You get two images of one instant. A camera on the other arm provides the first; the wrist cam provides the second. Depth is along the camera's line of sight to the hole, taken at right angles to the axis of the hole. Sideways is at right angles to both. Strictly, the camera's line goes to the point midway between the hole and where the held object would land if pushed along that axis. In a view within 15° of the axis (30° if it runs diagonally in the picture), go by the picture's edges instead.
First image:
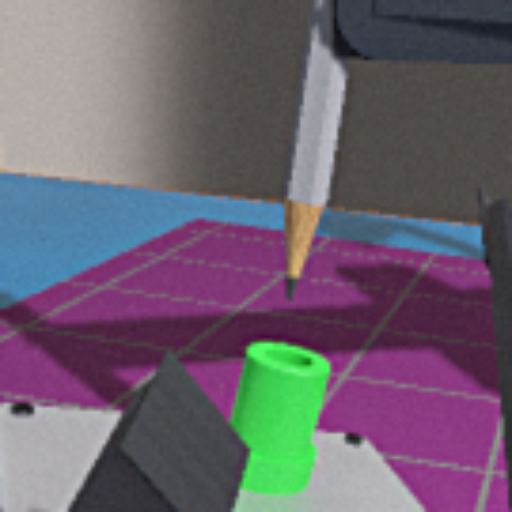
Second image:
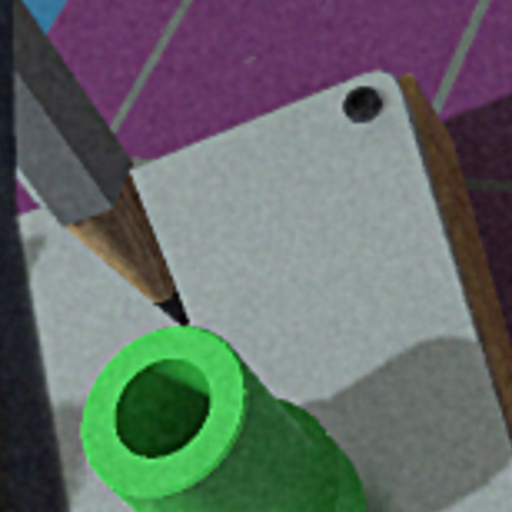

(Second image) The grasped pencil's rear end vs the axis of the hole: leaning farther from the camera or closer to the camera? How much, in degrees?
farther, 3°
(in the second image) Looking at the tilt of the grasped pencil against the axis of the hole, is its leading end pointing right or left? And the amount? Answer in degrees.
left, 4°
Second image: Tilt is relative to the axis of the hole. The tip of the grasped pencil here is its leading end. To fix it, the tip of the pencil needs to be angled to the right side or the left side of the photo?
It needs to be angled to the right side.
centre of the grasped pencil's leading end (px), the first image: (288, 300)
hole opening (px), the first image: (289, 357)
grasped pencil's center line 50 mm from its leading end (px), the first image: (321, 89)
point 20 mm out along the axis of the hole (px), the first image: (309, 277)
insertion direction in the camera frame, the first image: [-0.28, 0.93, 0.23]
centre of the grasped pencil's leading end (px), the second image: (184, 323)
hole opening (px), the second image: (162, 407)
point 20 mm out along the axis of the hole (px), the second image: (78, 318)
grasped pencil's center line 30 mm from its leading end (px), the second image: (57, 145)
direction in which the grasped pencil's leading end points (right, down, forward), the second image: [0.42, 0.69, 0.59]
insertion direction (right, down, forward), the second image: [0.43, 0.62, 0.65]
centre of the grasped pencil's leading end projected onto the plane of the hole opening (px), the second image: (230, 375)
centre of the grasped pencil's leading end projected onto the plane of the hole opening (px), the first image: (277, 345)
